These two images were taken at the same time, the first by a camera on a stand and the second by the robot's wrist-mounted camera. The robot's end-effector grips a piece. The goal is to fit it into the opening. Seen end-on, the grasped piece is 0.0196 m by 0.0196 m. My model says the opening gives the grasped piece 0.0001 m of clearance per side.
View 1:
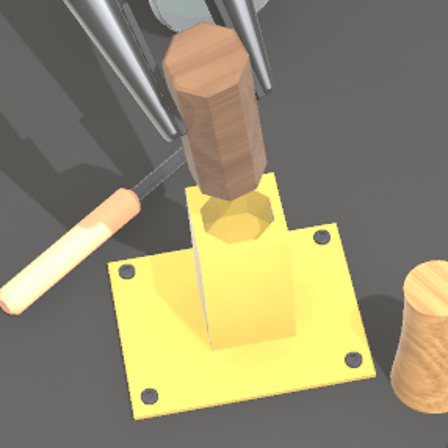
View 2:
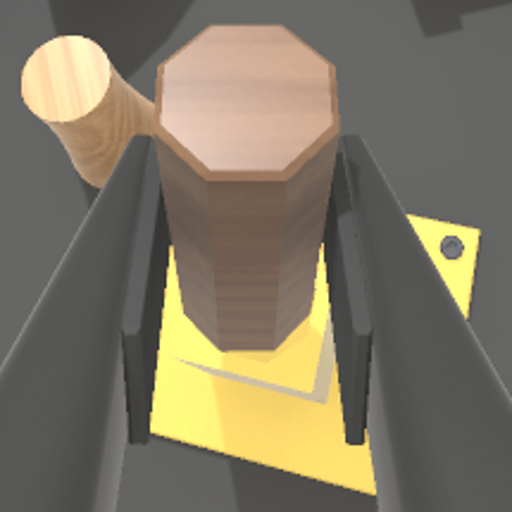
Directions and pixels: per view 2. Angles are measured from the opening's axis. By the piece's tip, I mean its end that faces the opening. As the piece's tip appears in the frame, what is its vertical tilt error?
Tip tilted down
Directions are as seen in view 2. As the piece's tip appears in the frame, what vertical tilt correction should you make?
Tip tilted up
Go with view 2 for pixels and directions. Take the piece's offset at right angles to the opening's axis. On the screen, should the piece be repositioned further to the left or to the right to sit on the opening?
It should be repositioned further to the left.
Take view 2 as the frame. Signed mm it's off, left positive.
-1 mm
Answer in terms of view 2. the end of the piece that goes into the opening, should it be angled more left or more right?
right
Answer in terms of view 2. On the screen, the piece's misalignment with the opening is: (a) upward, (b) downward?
(b) downward
